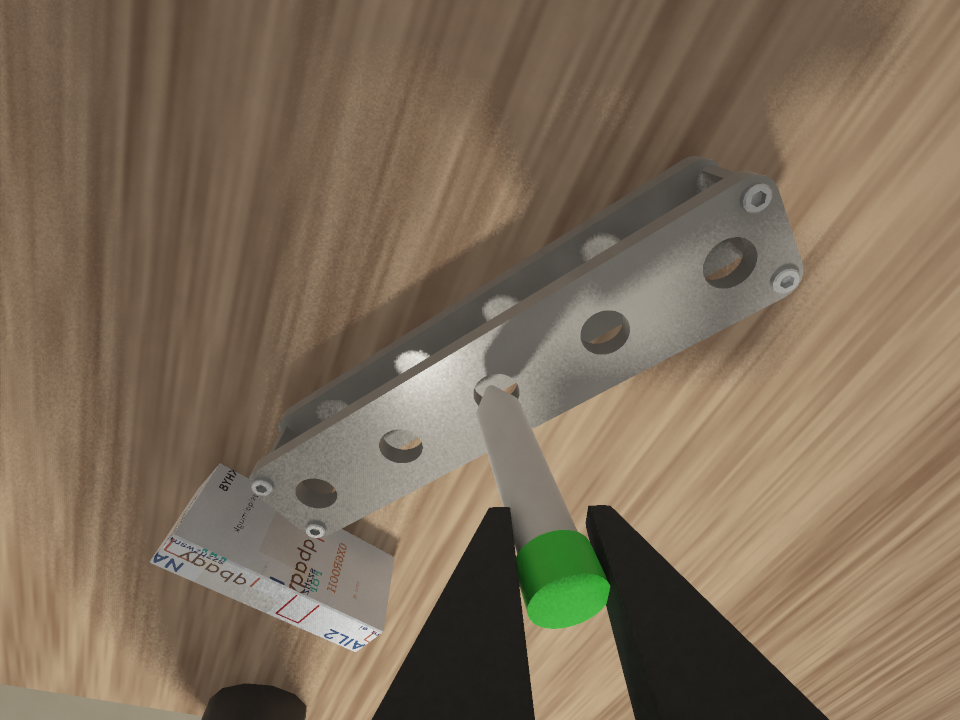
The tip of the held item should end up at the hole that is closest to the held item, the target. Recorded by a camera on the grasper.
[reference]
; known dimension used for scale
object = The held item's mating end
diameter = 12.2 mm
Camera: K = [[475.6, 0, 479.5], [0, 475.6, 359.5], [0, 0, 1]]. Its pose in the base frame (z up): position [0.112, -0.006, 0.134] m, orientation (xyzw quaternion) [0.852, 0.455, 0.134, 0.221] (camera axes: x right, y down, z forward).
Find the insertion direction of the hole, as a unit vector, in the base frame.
[0.00, 0.00, -1.00]
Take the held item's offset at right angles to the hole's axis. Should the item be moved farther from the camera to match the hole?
Yes
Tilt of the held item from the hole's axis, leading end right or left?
left
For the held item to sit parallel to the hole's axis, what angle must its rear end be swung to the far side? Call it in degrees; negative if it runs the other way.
-1
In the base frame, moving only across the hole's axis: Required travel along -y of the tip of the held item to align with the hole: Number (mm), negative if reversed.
0.4
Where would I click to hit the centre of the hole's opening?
(496, 393)
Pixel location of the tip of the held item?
(490, 389)
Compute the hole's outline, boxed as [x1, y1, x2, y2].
[473, 373, 519, 412]
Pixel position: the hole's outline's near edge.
(494, 373)
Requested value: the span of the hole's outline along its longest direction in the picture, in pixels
46
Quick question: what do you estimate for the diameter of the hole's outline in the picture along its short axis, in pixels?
38
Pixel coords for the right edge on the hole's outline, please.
(519, 391)
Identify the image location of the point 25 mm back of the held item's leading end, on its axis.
(511, 446)
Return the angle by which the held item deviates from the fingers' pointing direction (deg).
9
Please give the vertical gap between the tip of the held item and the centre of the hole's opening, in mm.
3.4
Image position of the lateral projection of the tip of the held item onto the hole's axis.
(497, 400)
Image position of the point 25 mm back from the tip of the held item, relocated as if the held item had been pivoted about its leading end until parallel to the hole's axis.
(495, 447)
